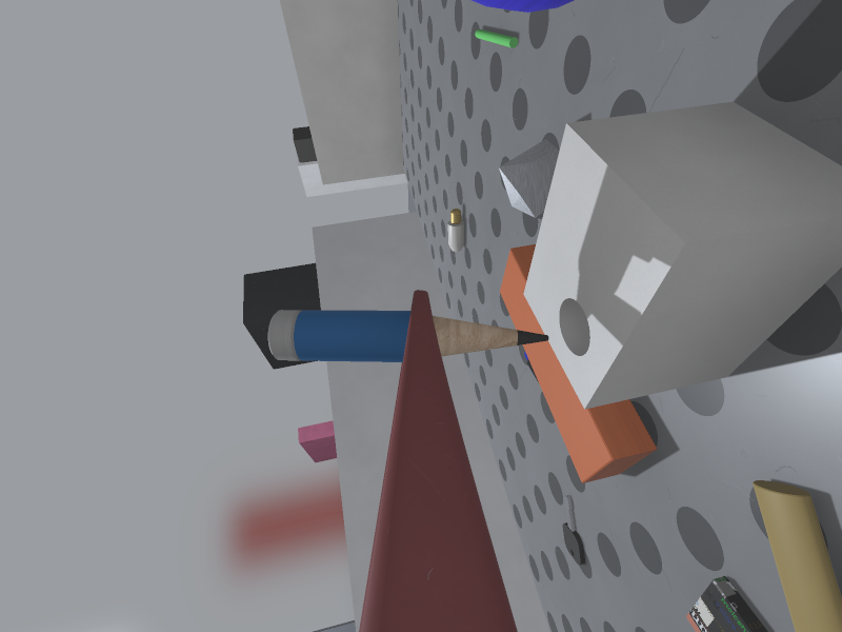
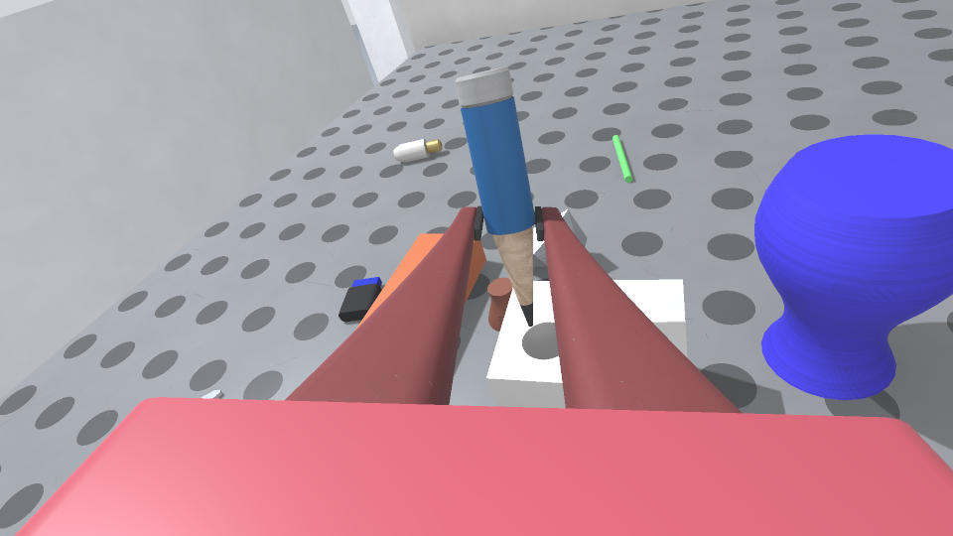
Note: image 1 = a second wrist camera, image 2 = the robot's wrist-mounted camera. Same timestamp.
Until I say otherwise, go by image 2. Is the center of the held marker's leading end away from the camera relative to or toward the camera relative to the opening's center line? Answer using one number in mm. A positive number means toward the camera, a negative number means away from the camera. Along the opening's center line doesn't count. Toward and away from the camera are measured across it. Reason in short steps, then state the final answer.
Image 2: leading end at (530, 325), opening at (546, 340)
Image 1: leading end at (548, 338), opening at (573, 327)
Let g be the gap along the axis, d the offset away from image 2's camera, and s the offset to the right in image 2
s ≈ -4.1 mm
In image 2 it looks 6.6 mm out along the axis: 0.67 g + 0.74 d + 0.01 s = 6.6
In image 1 it looks 8.4 mm out along the axis: 0.89 g + 0.37 d - 0.26 s = 8.4
Solving: g = 7.2 mm, d = 2.4 mm
Answer: -2.4
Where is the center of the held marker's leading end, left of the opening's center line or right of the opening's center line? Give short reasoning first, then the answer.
Leading end at (530, 325), opening at (546, 340)
Gap along the axis ≈ 7.1 mm
Pushed straight in, it lands at (534, 337)
Its miss has a component of 10.9 px left
Scale that way ≈ 2.62 px/mm
Offset = 10.9 / 2.62 = 4.2 mm
Answer: Left
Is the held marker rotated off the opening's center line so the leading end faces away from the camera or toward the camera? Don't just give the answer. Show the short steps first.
Leading end at (530, 325)
50 mm back along its center line: (506, 198)
If it were straight, that would be at (501, 217)
The difference has a component of 22.5 px away from the camera
At about 1.63 px/mm, that's 22.5 / 1.63 = 13.8 mm
Its back end leans asin(13.8 / 50) = 16° that way, so its leading end points toward the camera
Answer: Toward
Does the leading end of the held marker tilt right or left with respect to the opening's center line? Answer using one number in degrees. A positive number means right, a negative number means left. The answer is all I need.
-3
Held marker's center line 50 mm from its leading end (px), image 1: (395, 336)
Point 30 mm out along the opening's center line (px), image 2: (531, 282)
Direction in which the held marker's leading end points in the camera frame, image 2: [0.21, 0.90, 0.38]
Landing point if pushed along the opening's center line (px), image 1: (568, 334)
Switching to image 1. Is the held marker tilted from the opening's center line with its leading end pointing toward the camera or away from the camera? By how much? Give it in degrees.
Toward, 11°
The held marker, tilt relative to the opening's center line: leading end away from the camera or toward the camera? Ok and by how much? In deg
Toward, 11°
